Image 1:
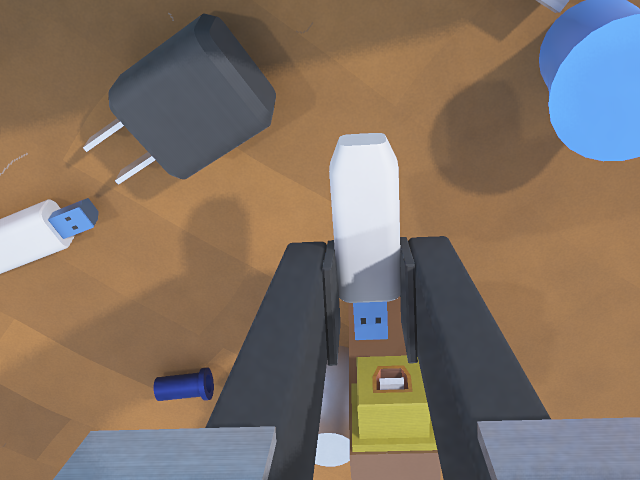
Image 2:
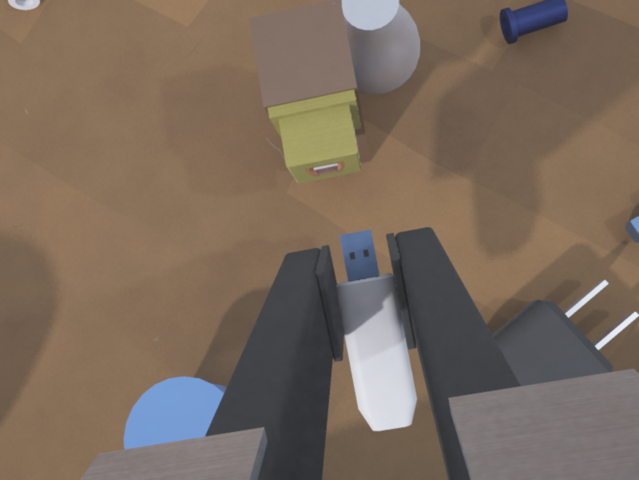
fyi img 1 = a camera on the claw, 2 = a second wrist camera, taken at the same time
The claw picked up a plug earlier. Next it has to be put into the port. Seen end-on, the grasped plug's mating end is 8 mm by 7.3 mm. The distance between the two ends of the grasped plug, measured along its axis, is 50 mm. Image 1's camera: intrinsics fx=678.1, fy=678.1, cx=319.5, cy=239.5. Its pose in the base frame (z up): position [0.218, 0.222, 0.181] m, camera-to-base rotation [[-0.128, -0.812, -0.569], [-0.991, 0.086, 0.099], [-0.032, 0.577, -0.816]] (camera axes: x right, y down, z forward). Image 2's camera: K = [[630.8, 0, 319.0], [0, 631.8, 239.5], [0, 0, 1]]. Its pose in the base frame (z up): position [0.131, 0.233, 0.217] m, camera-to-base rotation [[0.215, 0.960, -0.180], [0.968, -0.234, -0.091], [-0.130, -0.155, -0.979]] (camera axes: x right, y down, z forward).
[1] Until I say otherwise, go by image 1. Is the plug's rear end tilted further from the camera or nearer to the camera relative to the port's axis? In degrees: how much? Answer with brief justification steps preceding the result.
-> If it were straight, the plug would be seen about 47° from end-on
It's seen about 56° from end-on
Its rear end leans 56 - 47 = 9° further from the camera, so its tip points nearer to the camera
=> further, 9°
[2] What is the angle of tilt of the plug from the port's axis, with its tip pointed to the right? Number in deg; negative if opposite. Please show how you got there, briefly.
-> Tip at [371, 331]
30 mm back along its center line: [366, 222]
If it were straight, that would be at [366, 232]
The difference has a component of 0.6 px to the left
At about 4.44 px/mm, that's 0.6 / 4.44 = 0.1 mm
Its rear end leans asin(0.1 / 30) = 0° that way
=> 0
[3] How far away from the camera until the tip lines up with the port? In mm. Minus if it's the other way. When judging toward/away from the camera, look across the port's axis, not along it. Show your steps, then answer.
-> Image 1: tip at [371, 331], port at [391, 379]
Image 2: tip at [355, 232], port at [326, 169]
Let g be the gap along the axis, d the offset away from image 1's camera, and s the offset to the right in image 1
s ≈ -4.8 mm
In image 1 it looks 11.5 mm out along the axis: 0.68 g + 0.73 d + 0.01 s = 11.5
In image 2 it looks 17.3 mm out along the axis: 0.96 g + 0.28 d + 0.01 s = 17.3
Solving: g = 18.5 mm, d = -1.4 mm
=> 1.4
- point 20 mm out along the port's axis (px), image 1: [390, 322]
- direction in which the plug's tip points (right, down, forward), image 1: [0.07, 0.89, 0.45]
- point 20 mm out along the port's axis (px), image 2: [338, 242]
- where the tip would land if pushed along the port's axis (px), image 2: [343, 164]
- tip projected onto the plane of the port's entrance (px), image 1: [373, 383]
